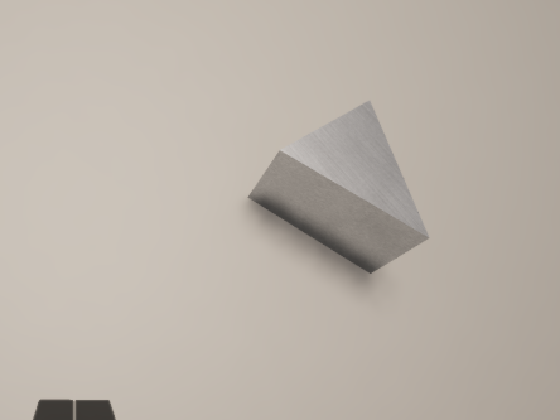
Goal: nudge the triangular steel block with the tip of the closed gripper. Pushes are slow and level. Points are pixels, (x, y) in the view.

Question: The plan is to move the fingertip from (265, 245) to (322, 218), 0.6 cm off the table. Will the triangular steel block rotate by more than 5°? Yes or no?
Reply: Yes
